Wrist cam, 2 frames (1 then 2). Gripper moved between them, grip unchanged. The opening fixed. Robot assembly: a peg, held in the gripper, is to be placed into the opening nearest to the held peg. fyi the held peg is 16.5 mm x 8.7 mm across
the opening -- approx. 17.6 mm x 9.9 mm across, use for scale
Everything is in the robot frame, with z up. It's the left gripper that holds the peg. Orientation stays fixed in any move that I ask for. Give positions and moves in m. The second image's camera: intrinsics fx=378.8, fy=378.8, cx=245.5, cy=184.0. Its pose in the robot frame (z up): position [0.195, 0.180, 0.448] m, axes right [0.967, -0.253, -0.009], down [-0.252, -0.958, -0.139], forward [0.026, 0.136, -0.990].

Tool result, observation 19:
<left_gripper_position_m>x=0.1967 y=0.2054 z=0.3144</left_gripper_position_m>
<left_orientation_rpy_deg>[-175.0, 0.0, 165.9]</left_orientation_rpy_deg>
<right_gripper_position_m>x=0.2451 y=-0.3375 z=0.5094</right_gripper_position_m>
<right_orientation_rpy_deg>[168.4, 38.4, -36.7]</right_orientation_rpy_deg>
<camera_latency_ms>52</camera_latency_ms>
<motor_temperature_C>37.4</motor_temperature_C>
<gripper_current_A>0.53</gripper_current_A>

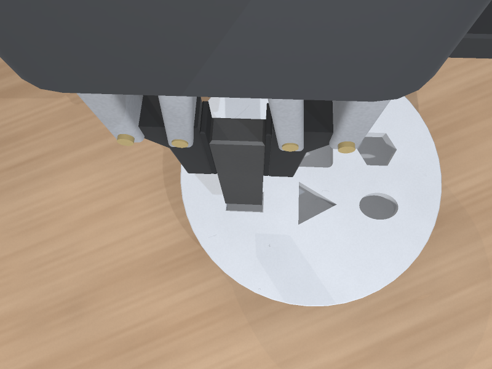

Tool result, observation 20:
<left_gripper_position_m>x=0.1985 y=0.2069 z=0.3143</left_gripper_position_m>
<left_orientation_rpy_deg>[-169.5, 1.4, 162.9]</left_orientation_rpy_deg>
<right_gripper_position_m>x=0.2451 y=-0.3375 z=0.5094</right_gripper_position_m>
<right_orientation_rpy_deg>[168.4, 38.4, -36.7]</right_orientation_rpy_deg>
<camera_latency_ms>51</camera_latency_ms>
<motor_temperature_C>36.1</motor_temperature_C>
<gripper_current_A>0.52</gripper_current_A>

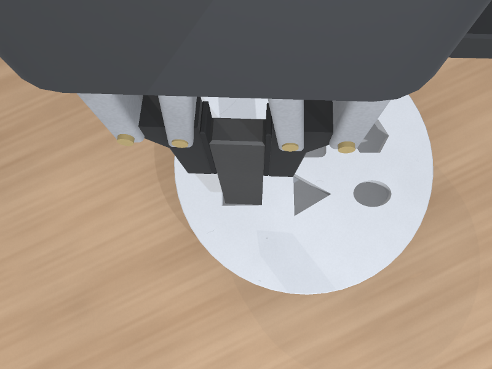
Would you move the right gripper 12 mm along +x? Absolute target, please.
x=0.2571 y=-0.3375 z=0.5094
